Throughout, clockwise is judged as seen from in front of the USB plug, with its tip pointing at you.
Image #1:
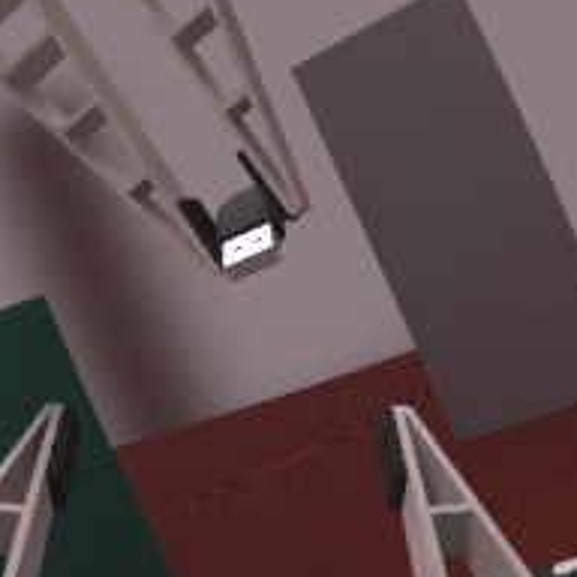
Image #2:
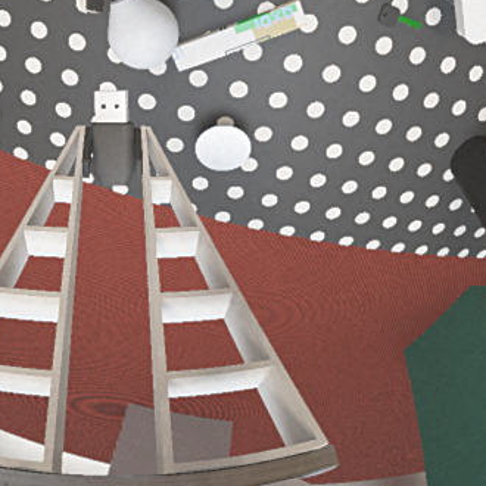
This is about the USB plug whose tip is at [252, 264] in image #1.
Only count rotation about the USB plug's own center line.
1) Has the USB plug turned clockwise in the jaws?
Yes

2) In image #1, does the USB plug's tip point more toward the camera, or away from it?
Toward
